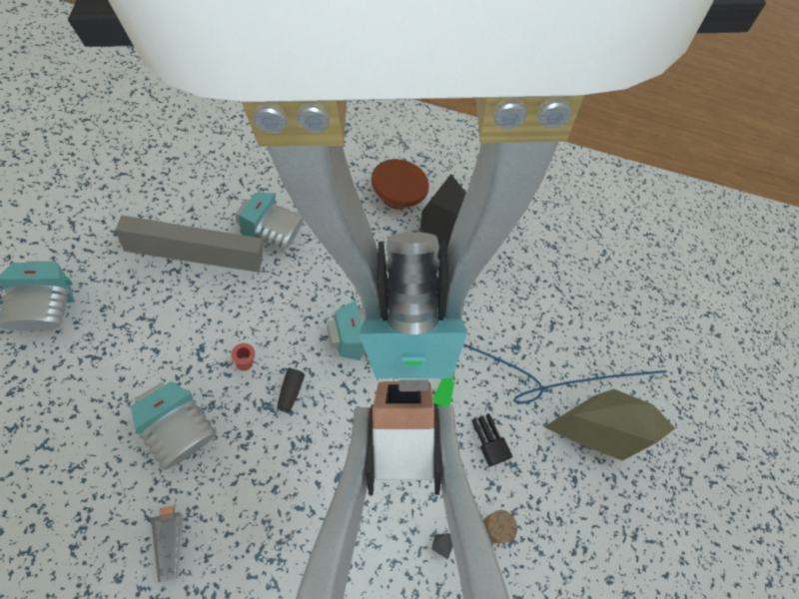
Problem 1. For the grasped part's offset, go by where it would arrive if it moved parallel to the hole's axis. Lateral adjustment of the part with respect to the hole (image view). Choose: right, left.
Left

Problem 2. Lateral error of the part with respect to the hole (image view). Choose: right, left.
Right

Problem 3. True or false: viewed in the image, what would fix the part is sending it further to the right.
False

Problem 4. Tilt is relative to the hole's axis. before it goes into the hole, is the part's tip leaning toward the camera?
no

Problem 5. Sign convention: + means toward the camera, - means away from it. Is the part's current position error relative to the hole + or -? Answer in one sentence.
The error is +.

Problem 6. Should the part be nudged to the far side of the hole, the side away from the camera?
Yes
